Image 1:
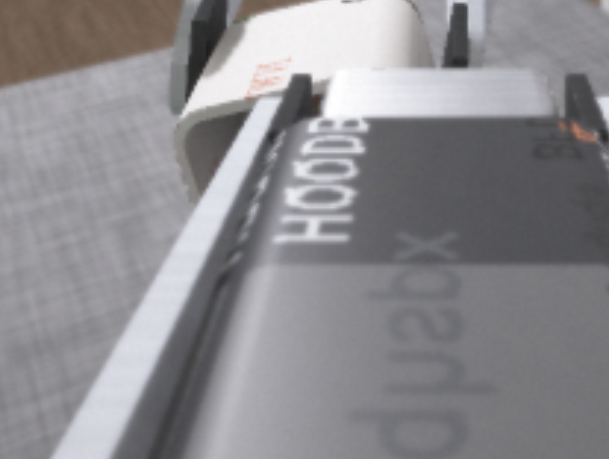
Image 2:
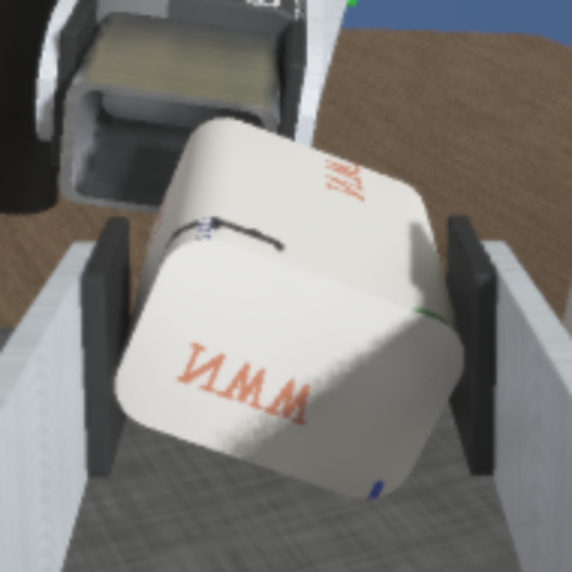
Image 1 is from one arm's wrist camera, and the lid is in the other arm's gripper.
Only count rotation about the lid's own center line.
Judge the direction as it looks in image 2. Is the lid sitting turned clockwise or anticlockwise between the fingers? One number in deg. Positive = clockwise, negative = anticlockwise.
23
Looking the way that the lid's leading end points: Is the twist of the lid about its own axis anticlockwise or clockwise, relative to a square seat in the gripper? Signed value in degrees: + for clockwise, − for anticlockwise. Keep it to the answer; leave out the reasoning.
23
